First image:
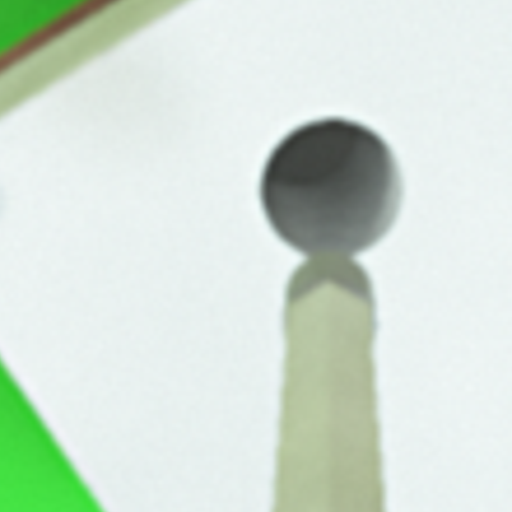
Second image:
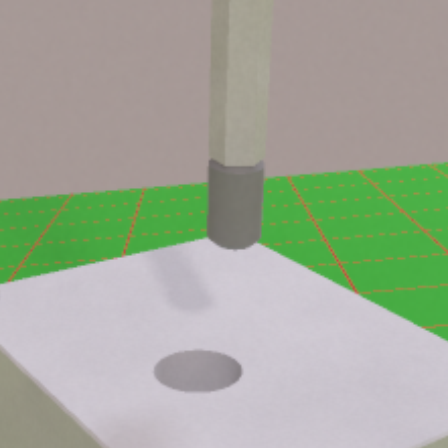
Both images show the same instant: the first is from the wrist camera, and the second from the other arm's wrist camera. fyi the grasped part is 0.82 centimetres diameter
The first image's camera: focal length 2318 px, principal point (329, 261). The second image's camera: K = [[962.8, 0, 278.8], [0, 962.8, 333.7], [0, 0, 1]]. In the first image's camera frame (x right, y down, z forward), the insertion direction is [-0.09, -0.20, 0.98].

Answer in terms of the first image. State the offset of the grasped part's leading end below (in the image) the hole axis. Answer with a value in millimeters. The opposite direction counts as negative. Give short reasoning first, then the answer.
Leading end at (329, 293), hole at (331, 189)
Gap along the axis ≈ 23.6 mm
Pushed straight in, it lands at (309, 242)
Its miss has a component of 52.6 px toward the bottom of the picture
Scale that way ≈ 9.87 px/mm
Offset = 52.6 / 9.87 = 5.3 mm
So: 5.3
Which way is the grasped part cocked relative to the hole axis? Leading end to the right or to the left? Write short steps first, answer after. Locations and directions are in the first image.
Leading end at (329, 293)
50 mm back along its center line: (329, 457)
If it were straight, that would be at (392, 449)
The difference has a component of 62.9 px to the left
At about 14.46 px/mm, that's 62.9 / 14.46 = 4.3 mm
Its tail end leans asin(4.3 / 50) = 5° that way, so its leading end points to the right
So: Right
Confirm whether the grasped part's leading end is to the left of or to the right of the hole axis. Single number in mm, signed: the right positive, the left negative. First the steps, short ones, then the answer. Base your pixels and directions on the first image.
Leading end at (329, 293), hole at (331, 189)
Gap along the axis ≈ 23.6 mm
Pushed straight in, it lands at (309, 242)
Its miss has a component of 22.8 px to the left
Scale that way ≈ 10.0 px/mm
Offset = 22.8 / 10.0 = 2.3 mm
So: -2.3
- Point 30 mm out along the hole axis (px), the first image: (362, 248)
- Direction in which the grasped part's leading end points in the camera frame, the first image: [0.00, -0.21, 0.98]
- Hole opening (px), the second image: (198, 370)
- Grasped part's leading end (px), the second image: (233, 240)
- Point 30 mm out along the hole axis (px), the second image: (198, 195)
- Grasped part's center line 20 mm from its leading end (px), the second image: (238, 112)
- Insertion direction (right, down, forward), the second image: [-0.04, 0.90, 0.44]
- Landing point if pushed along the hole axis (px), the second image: (231, 376)
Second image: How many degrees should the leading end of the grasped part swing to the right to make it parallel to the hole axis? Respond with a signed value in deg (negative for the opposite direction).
1
